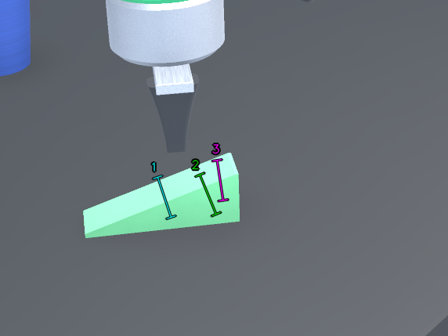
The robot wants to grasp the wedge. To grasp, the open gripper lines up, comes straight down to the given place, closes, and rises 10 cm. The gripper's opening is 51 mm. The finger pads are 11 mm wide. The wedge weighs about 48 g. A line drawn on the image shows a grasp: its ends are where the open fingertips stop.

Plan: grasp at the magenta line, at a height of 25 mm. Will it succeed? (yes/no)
yes
